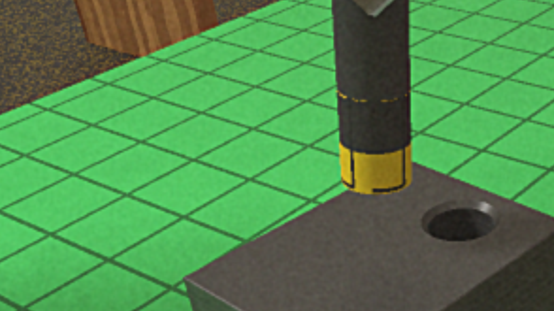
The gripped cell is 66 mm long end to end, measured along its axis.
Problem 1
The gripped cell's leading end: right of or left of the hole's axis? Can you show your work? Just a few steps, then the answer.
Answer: Bottom at [377, 180], hole at [460, 219]
Gap along the axis ≈ 18.9 mm
Pushed straight in, it lands at [385, 240]
Its miss has a component of 77.0 px left
Scale that way ≈ 3.62 px/mm
Offset = 77.0 / 3.62 = 21.3 mm
=> Left
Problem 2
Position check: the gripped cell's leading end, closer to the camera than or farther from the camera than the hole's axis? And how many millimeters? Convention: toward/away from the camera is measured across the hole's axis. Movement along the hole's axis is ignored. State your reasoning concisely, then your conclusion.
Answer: Bottom at [377, 180], hole at [460, 219]
Gap along the axis ≈ 18.9 mm
Pushed straight in, it lands at [385, 240]
Its miss has a component of 12.8 px closer to the camera
Scale that way ≈ 1.89 px/mm
Offset = 12.8 / 1.89 = 6.8 mm
=> Closer, 6.8 mm
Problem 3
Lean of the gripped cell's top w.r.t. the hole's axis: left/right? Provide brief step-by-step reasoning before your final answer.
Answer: Bottom at [377, 180]
30 mm back along its center line: [373, 69]
If it were straight, that would be at [361, 72]
The difference has a component of 11.2 px right
At about 4.12 px/mm, that's 11.2 / 4.12 = 2.7 mm
Its top leans asin(2.7 / 30) = 5° that way, so its bottom points left
=> Right
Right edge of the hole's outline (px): [493, 216]
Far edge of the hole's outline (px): [457, 203]
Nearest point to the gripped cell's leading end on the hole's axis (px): [455, 160]
